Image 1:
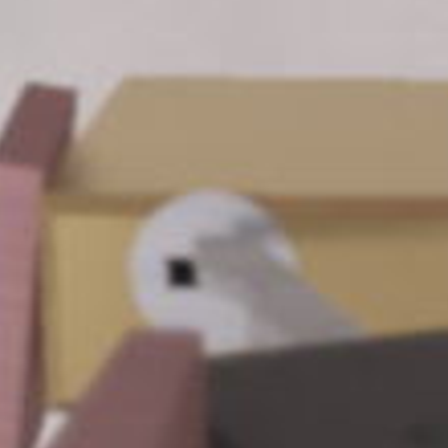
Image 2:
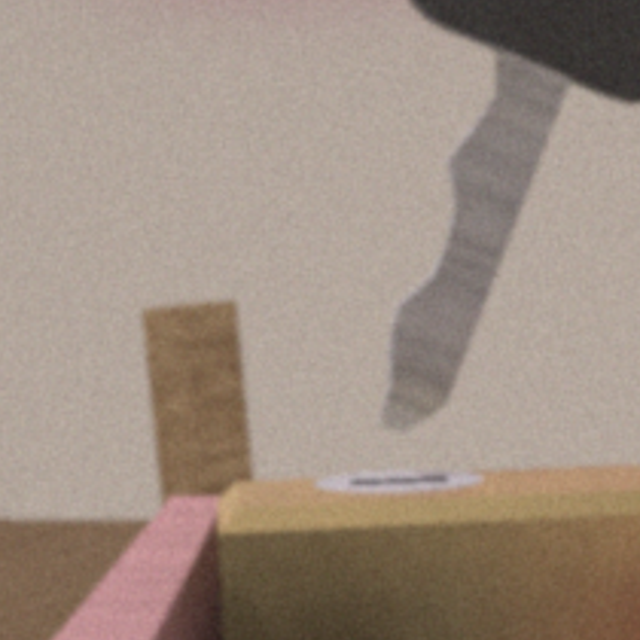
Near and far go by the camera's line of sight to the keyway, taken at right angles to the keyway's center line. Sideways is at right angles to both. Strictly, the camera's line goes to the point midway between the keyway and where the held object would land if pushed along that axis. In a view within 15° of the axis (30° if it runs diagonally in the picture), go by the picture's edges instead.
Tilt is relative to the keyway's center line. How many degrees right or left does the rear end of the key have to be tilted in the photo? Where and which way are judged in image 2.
23° left.

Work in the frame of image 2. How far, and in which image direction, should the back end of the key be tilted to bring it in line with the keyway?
23° to the left

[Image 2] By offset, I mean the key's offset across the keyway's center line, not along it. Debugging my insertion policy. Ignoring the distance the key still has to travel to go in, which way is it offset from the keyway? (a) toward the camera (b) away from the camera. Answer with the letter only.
b

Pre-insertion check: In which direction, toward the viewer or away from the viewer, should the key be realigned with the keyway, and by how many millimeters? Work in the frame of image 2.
Toward the viewer, 2.9 mm

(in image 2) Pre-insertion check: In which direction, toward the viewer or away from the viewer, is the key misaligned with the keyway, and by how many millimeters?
Away from the viewer, 2.9 mm
